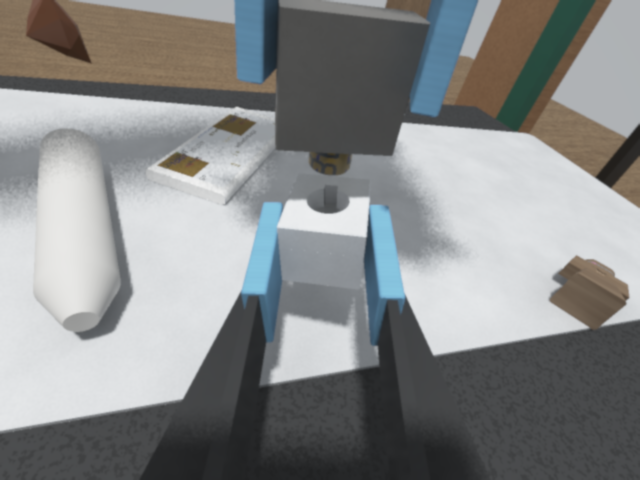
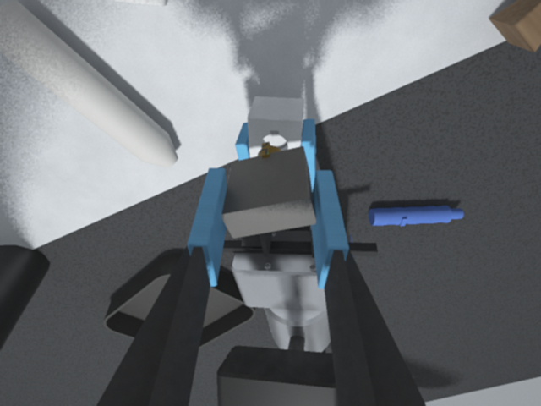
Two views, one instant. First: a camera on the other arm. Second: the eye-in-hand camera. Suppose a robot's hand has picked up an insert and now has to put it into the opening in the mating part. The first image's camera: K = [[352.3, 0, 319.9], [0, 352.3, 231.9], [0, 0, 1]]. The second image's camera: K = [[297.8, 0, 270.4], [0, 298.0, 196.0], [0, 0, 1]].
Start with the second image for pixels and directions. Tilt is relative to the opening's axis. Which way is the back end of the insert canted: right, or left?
It's canted right.
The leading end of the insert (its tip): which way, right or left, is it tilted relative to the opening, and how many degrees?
Left, 6.1°
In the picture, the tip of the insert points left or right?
left
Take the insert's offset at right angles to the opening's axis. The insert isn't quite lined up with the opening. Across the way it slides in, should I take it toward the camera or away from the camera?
away
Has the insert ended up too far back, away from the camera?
No
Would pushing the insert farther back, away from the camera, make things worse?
No
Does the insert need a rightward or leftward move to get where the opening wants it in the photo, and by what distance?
Rightward, 0.7 mm
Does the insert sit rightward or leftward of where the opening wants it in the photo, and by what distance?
Leftward, 0.7 mm
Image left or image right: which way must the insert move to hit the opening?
Image right
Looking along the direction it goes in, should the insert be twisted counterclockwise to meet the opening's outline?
No.
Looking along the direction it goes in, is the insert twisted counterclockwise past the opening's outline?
Yes.
